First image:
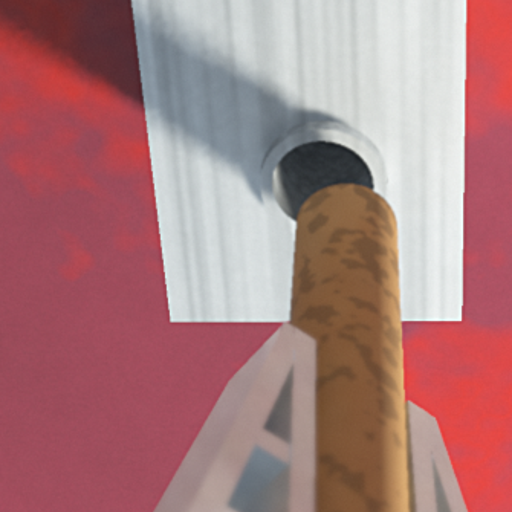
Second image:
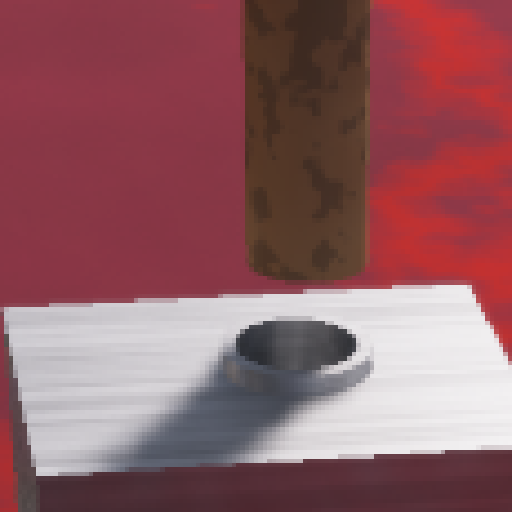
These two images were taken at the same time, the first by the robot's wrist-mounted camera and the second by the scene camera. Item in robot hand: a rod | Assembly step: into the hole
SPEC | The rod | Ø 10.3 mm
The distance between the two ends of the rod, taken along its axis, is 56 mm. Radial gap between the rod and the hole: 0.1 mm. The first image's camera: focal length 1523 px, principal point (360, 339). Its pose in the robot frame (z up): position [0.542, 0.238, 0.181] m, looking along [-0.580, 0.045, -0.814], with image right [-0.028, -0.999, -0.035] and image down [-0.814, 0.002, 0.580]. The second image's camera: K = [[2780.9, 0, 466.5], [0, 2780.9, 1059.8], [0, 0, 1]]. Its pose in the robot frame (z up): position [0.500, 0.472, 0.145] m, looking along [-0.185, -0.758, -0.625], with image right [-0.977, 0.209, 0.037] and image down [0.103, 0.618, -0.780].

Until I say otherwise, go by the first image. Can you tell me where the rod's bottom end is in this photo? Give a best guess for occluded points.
(346, 228)

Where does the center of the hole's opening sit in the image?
(323, 186)

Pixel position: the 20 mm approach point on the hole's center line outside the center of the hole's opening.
(311, 293)

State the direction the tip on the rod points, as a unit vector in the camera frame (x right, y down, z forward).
[0.00, -0.59, 0.81]

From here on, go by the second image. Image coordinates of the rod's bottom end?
(306, 260)

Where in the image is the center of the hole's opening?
(296, 343)

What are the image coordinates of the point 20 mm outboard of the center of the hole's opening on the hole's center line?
(295, 113)

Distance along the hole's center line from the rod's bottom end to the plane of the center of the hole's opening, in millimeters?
6 mm

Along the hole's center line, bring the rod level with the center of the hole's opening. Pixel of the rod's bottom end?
(306, 329)

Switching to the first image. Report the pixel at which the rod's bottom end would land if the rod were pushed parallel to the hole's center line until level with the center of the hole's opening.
(349, 197)

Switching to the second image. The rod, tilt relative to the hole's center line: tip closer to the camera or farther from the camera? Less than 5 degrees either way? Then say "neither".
neither

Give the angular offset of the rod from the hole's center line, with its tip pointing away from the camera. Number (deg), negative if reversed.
-2

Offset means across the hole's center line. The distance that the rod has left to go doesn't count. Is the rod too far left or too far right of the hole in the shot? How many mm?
Right, 1 mm

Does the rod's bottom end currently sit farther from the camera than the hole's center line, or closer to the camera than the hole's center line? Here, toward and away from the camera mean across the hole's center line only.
farther

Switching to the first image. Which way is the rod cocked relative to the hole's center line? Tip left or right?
left

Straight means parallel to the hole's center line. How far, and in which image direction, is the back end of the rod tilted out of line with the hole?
2° to the right
